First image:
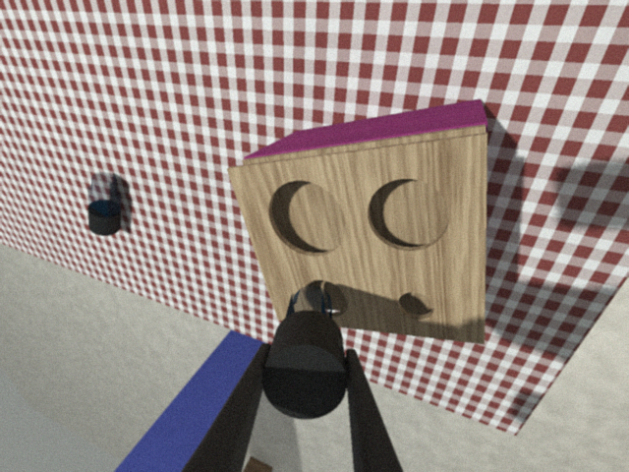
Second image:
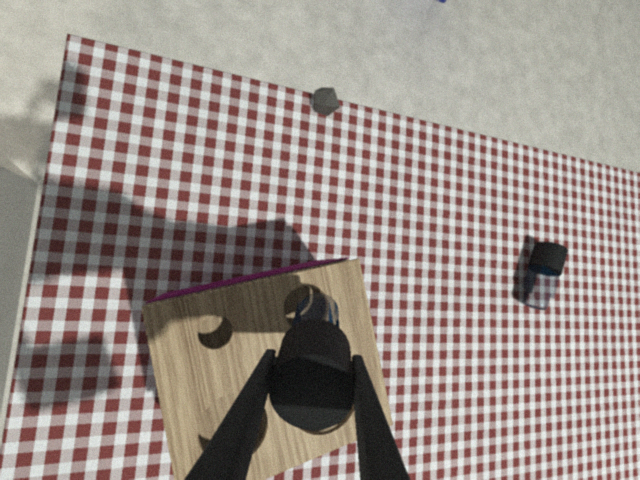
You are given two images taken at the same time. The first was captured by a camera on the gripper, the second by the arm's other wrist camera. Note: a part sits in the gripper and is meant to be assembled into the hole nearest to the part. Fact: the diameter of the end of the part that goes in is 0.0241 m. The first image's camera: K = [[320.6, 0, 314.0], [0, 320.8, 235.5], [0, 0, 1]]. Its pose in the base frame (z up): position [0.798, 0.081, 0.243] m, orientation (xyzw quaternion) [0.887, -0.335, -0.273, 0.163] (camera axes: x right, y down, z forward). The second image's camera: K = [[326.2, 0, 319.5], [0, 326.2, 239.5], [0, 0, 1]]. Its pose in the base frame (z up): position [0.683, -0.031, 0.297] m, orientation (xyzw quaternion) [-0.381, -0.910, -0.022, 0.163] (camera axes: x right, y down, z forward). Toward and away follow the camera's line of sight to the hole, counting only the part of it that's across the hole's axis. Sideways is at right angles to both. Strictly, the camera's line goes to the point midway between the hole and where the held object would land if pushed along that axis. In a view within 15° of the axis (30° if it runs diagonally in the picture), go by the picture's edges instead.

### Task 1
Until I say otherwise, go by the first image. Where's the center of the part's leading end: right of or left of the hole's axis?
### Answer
left
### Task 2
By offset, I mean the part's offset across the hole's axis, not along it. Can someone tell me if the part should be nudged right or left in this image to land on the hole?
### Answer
It should be nudged right.
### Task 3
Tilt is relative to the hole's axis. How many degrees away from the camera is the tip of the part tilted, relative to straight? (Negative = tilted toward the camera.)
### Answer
24.5°
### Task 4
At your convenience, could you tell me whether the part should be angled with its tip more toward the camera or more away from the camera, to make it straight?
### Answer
Toward
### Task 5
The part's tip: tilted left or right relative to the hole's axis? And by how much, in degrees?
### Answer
left, 10.8°
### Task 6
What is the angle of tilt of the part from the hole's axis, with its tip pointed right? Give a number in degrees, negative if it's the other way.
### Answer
-10.8
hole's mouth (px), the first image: (325, 299)
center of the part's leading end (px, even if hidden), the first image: (312, 303)
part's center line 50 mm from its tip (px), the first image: (307, 348)
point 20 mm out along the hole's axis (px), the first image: (313, 320)
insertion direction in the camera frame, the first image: [0.38, -0.47, 0.80]
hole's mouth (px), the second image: (306, 308)
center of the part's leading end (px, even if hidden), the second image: (318, 311)
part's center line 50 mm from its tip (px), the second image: (314, 358)
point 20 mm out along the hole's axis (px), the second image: (316, 312)
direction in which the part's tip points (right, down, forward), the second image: [0.03, -0.22, 0.98]
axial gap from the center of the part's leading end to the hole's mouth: 7.6 mm
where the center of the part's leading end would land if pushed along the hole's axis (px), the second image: (315, 309)
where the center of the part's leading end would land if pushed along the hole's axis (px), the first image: (316, 295)
